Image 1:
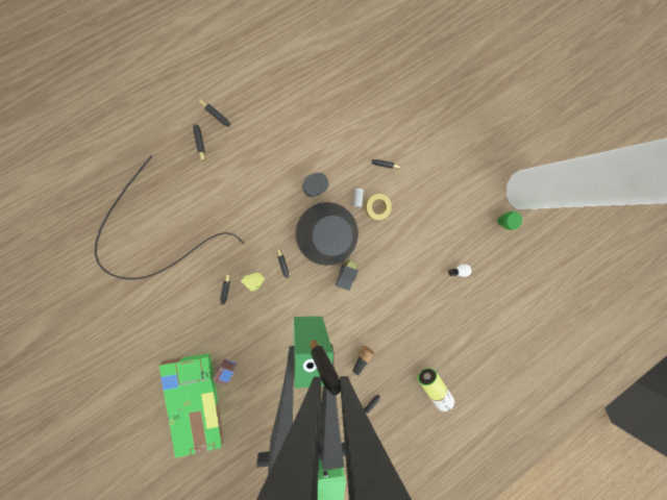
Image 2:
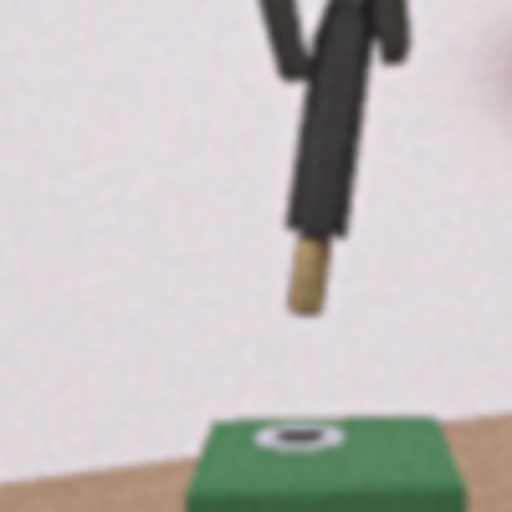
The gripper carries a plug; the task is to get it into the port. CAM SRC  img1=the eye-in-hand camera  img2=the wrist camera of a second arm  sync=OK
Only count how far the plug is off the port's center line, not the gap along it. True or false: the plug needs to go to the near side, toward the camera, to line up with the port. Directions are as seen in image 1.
False
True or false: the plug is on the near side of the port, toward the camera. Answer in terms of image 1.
True
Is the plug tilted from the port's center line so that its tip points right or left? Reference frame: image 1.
left
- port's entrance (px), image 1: x=310, y=365
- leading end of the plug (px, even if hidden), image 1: x=313, y=342
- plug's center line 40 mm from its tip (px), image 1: x=332, y=384
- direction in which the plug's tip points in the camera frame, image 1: [-0.32, -0.17, 0.93]
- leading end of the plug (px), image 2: x=303, y=315
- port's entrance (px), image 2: x=299, y=436
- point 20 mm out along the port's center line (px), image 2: x=296, y=258
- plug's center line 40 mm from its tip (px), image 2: x=345, y=27
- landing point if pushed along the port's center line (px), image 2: x=305, y=388
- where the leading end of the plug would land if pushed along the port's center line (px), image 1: x=311, y=335
